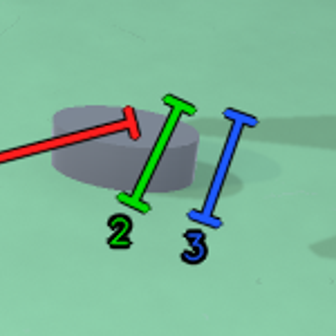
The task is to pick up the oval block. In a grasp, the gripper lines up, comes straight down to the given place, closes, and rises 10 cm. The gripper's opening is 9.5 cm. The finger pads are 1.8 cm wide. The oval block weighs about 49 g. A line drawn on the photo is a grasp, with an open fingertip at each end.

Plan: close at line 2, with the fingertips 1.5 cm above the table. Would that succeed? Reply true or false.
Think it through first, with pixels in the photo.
Open fingertips: (133, 202) and (179, 104)
Way in: clear.
The fingers overlap it by 1.1 cm from their tips.
Width at the pads: 3.4 cm
Once gripped, the pads press on it about 10° from head-on.
Weight: about 49 g
Center of mass: (123, 148), 1.7 cm horizontally from the middle of where it's gripped
The pads can hold that.
Answer: true
